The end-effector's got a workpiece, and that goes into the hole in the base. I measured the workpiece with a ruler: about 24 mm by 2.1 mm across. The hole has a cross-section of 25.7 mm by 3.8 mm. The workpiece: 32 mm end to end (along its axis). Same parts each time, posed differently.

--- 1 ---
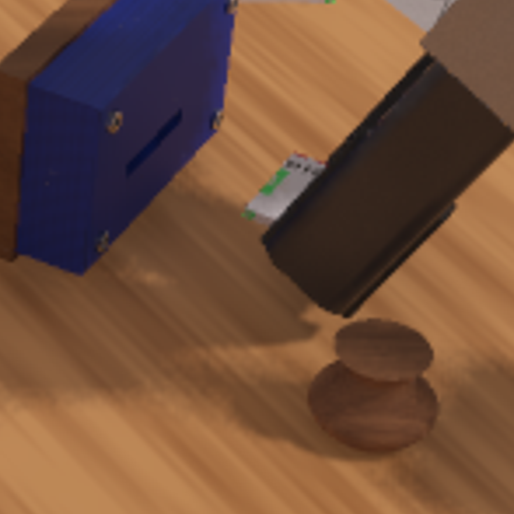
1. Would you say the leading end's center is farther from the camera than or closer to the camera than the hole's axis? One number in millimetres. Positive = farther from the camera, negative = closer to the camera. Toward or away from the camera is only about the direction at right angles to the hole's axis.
0
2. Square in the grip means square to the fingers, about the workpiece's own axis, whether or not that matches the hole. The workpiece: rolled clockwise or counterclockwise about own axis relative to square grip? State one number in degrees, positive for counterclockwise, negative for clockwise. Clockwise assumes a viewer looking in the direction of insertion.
0
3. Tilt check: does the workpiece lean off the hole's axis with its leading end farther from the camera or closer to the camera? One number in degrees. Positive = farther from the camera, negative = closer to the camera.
0
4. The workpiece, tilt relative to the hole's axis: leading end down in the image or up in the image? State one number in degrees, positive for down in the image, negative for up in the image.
0
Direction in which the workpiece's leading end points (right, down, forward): [-0.90, -0.36, 0.25]
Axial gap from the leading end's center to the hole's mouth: 26 mm

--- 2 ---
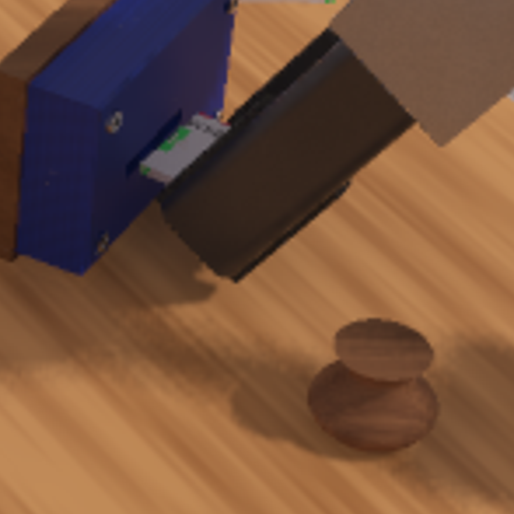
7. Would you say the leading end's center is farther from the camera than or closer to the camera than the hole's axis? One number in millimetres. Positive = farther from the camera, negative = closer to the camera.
2
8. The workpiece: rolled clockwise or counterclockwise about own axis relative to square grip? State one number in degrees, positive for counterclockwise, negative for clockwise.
0
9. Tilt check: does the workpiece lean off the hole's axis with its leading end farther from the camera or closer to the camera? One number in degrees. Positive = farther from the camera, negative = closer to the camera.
3
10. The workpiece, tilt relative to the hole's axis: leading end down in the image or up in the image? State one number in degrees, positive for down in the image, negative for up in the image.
-3
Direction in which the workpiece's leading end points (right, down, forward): [-0.86, -0.41, 0.29]
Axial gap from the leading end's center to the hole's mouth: 2 mm
